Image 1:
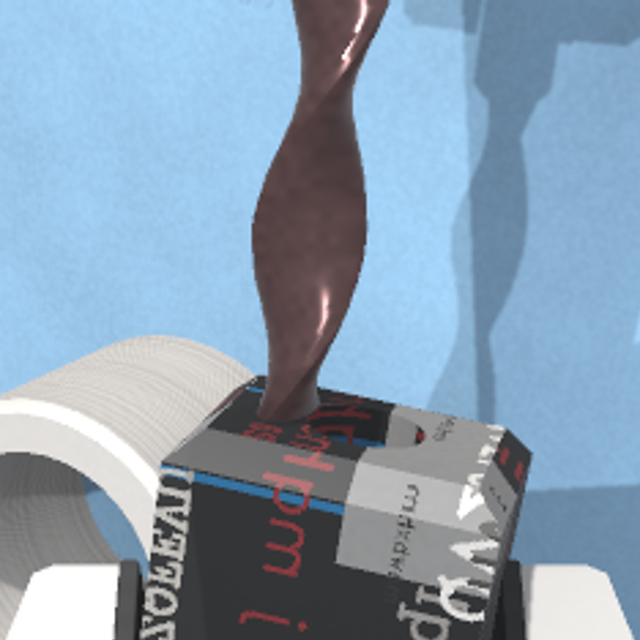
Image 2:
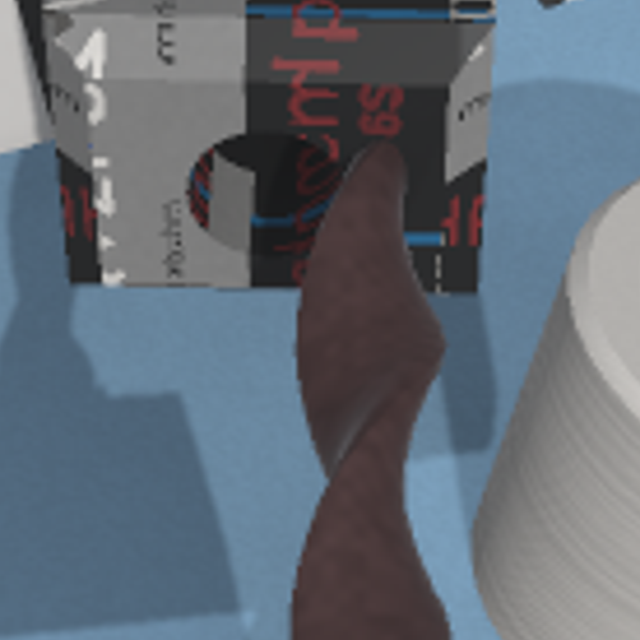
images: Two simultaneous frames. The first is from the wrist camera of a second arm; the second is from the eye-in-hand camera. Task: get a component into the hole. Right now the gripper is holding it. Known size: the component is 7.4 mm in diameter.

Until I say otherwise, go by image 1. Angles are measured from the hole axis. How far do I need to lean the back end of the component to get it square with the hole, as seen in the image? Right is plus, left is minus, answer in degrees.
2°

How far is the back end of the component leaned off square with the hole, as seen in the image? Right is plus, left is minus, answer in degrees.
-2°

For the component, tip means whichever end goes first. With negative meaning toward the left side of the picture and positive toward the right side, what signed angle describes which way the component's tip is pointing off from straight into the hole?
+2°

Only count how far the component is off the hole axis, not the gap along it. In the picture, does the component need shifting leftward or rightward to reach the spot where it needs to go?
It needs shifting rightward.

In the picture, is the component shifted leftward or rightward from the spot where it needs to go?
It's shifted leftward.

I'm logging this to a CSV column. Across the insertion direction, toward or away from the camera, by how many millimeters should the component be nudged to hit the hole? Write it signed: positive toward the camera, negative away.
1
